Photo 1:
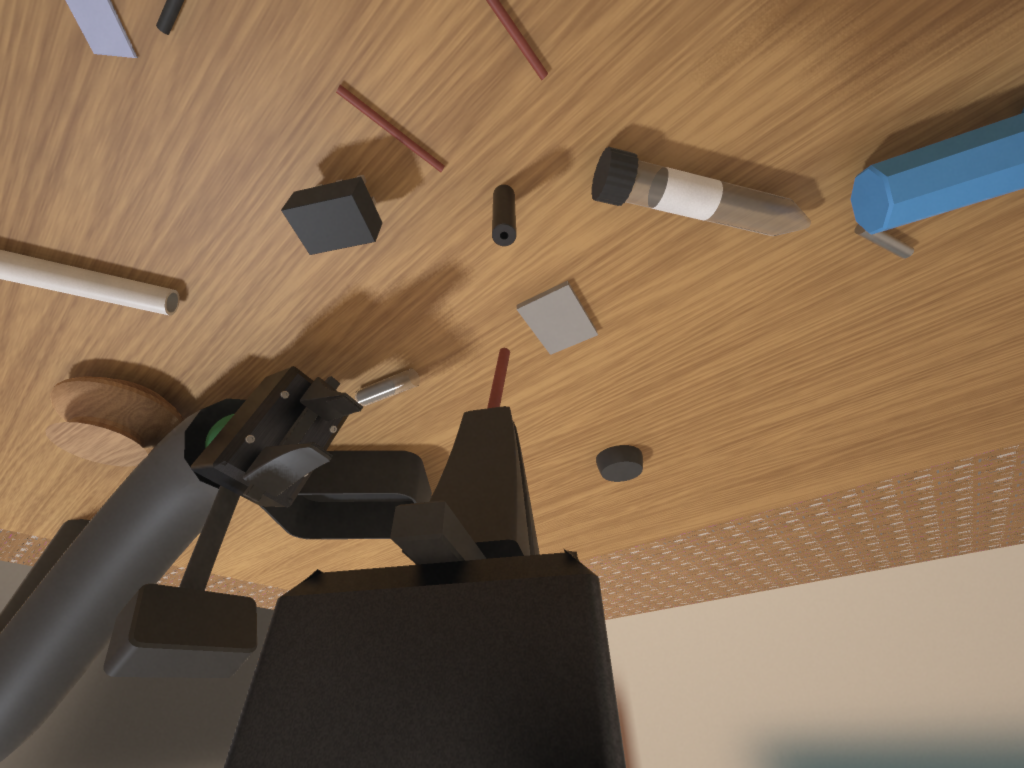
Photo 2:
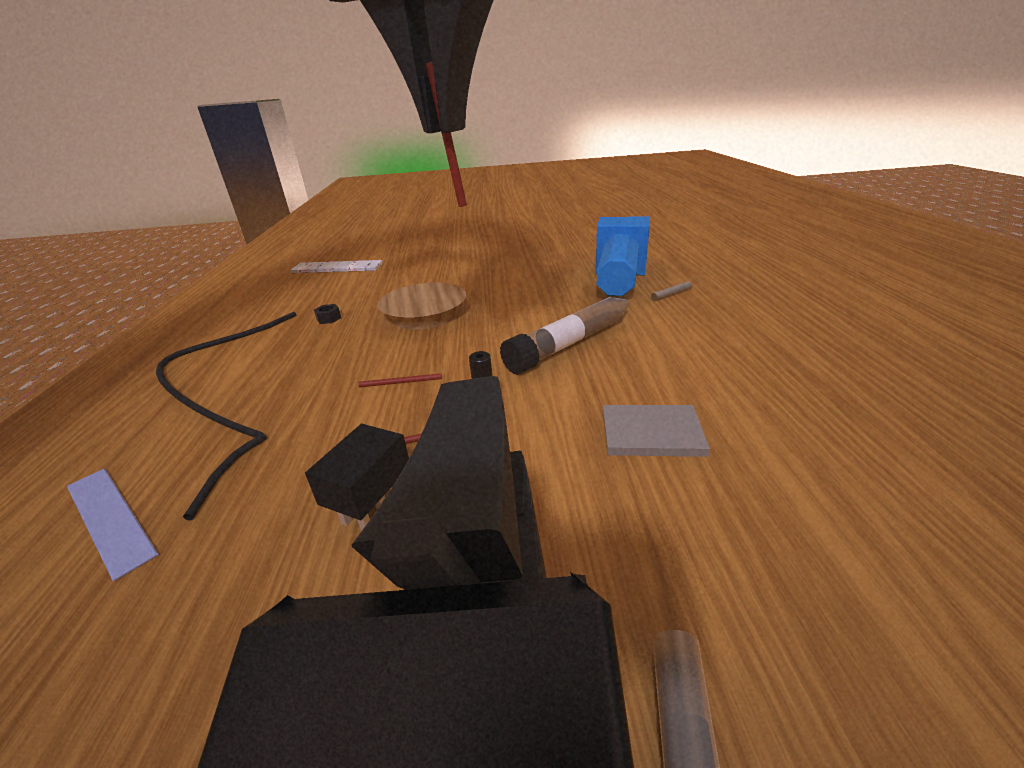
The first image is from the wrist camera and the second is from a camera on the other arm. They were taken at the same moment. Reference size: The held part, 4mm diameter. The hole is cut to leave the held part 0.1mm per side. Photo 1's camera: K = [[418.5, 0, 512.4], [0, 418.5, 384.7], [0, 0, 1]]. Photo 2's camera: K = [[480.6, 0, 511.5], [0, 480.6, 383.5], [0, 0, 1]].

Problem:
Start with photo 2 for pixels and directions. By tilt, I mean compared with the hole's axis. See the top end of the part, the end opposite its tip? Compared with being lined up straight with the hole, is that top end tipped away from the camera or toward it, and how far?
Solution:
Toward the camera, 5 degrees.

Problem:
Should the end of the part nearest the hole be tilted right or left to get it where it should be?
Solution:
left

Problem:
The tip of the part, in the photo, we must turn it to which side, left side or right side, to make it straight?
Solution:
left
